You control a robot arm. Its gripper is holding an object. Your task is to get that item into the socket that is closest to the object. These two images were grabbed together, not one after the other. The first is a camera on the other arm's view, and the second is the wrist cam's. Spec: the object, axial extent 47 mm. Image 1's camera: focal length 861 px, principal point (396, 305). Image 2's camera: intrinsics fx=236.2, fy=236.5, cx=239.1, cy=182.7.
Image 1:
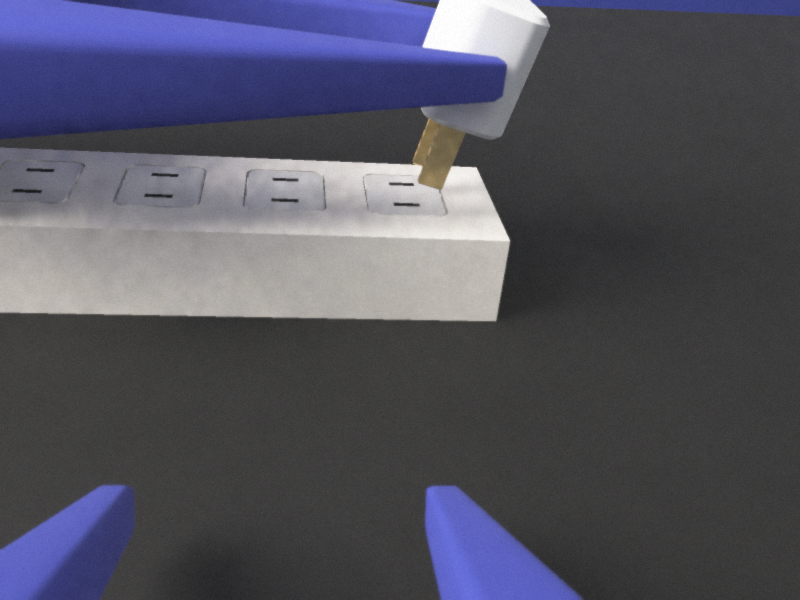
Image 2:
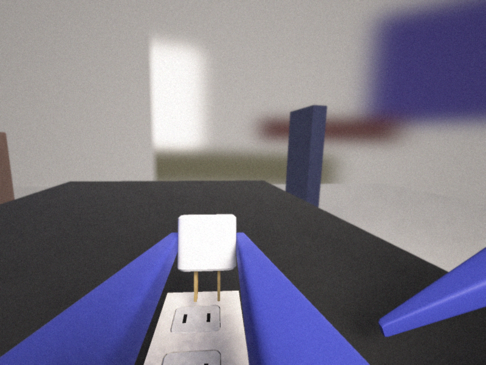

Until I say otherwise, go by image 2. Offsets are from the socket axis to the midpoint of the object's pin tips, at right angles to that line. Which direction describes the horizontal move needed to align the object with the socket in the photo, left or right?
Left
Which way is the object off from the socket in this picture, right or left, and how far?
Right, 5.7 mm
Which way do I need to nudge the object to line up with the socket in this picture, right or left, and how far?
Left, 5.7 mm
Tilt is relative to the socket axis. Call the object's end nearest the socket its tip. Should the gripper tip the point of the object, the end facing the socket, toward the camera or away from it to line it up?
Away from it
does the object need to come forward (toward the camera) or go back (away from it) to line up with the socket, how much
forward, 4.0 mm
